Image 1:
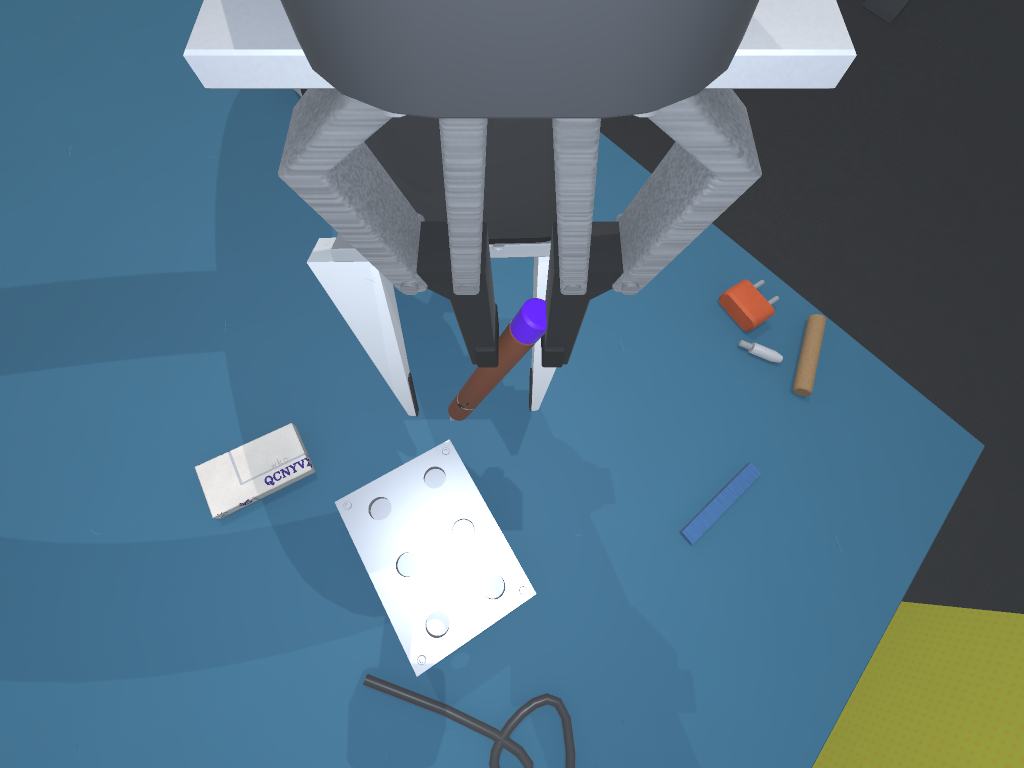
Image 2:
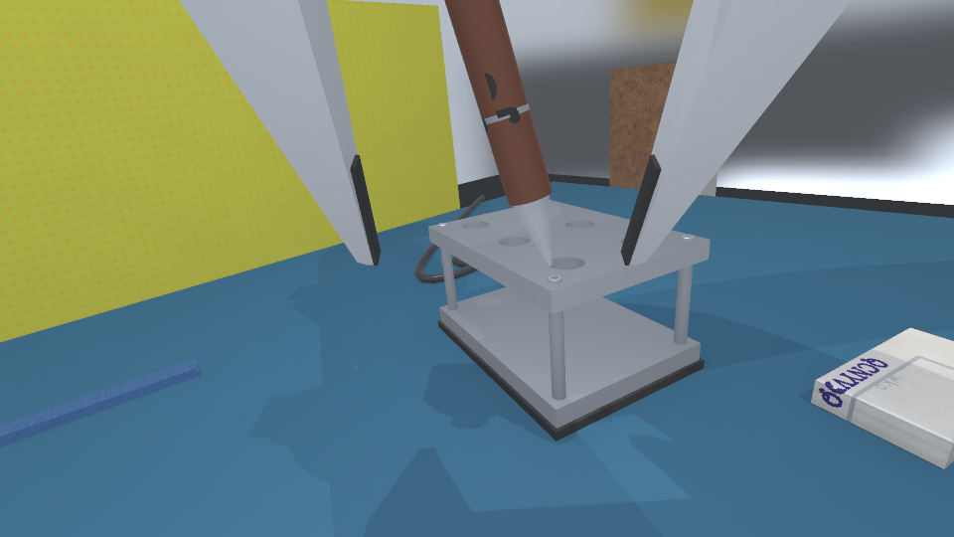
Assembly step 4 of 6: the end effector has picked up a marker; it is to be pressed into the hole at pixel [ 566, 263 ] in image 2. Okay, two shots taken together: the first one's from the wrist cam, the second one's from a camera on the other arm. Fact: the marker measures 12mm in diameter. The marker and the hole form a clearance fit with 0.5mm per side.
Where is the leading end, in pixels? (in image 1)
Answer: (451, 419)
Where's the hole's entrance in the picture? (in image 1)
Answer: (434, 477)
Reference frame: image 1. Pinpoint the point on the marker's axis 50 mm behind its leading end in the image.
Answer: (472, 393)
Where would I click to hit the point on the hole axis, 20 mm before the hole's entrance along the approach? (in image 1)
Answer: (433, 471)
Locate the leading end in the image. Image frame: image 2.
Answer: (550, 264)
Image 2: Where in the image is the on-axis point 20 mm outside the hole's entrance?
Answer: (565, 207)
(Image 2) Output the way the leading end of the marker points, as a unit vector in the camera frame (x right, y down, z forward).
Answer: [0.31, 0.89, 0.33]
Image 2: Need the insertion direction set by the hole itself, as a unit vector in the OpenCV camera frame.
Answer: [0.09, 0.93, 0.35]
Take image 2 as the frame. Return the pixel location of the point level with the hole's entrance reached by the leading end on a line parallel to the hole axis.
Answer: (551, 304)
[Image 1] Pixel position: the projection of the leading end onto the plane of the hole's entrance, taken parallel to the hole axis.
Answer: (451, 425)
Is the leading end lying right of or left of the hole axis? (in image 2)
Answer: Left
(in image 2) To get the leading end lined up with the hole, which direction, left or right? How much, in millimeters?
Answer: Right, 5.0 mm
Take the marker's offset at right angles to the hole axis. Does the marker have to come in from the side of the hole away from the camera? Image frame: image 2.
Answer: No
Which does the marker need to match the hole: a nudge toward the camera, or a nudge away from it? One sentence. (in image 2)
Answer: It needs a nudge away from the camera.
